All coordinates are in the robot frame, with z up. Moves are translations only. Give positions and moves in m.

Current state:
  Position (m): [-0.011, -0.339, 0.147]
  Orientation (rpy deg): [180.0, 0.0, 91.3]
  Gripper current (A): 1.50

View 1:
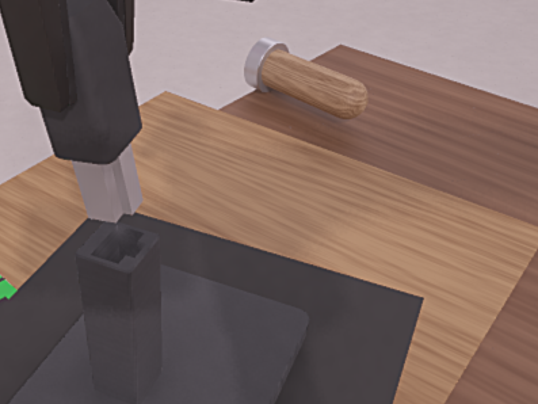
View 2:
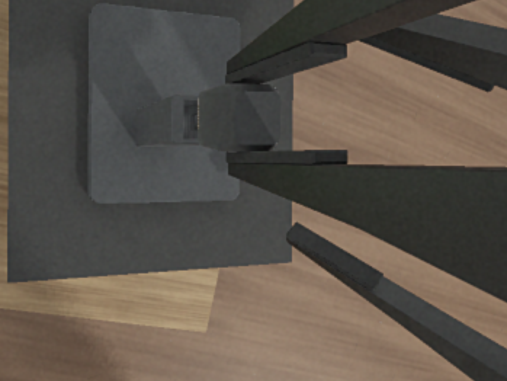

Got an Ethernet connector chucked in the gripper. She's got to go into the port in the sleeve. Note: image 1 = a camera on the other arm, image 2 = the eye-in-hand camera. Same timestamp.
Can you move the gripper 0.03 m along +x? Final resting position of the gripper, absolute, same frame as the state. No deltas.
[0.019, -0.339, 0.147]

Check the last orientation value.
[180.0, 0.0, 91.3]
